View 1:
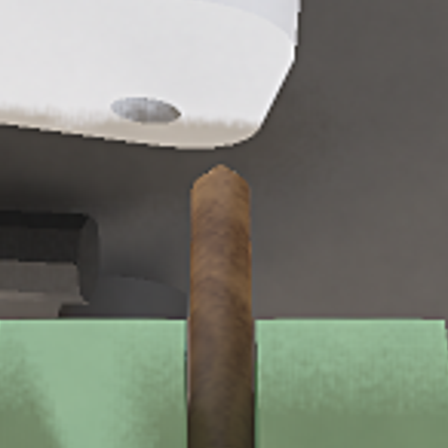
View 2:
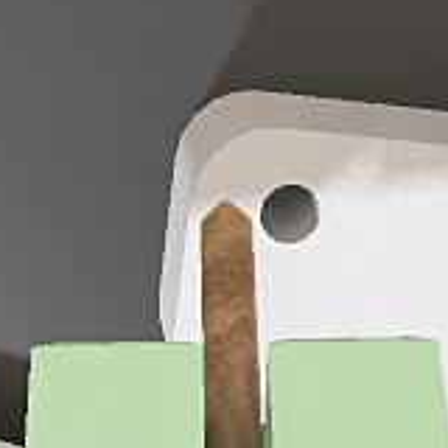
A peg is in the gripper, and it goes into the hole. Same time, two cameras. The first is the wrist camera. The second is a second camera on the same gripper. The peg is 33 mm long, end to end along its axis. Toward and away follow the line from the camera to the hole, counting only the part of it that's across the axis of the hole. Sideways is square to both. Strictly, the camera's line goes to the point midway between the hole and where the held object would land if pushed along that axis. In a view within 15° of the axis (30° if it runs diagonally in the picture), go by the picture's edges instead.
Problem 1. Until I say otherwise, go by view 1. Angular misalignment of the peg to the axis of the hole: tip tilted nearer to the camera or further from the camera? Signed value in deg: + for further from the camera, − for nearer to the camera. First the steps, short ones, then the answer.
If it were straight, the peg would be seen about 71° from end-on
It's seen about 41° from end-on
Its tail end leans 71 - 41 = 30° nearer to the camera, so its tip points further from the camera
So: +30

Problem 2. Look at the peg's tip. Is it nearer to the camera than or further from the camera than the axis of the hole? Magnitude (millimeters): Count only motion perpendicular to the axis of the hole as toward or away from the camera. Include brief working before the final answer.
View 1: tip at (220, 169), hole at (145, 110)
View 2: tip at (225, 203), hole at (290, 214)
Let g be the gap along the axis, d the offset away from view 1's camera, and s the offset to the right in view 1
s ≈ 7.2 mm
In view 1 it looks 4.4 mm out along the axis: 0.93 g + 0.36 d - 0.01 s = 4.4
In view 2 it looks -4.1 mm out along the axis: 0.33 g - 0.8 d - 0.5 s = -4.1
Solving: g = 3.9 mm, d = 2.2 mm
So: further, 2.2 mm

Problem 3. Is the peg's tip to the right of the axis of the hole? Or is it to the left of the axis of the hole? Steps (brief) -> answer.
Tip at (220, 169), hole at (145, 110)
Gap along the axis ≈ 3.9 mm
Pushed straight in, it lands at (225, 128)
Its miss has a component of 80.9 px to the right
Scale that way ≈ 11.2 px/mm
Offset = 80.9 / 11.2 = 7.2 mm
So: right

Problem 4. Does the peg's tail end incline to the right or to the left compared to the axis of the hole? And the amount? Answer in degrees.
right, 3°
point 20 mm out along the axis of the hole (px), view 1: (119, 328)
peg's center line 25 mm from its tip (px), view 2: (232, 412)
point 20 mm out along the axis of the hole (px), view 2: (327, 280)
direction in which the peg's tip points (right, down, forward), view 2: [-0.02, -0.84, 0.54]
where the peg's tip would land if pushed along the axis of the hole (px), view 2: (220, 192)

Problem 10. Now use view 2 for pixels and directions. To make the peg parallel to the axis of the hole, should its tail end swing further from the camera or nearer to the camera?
nearer

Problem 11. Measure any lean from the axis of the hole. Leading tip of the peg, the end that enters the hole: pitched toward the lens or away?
Toward the lens

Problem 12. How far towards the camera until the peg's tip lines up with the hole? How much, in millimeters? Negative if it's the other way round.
-5.4

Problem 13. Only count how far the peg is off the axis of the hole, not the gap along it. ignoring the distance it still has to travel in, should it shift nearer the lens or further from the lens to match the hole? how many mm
further from the lens, 5.4 mm
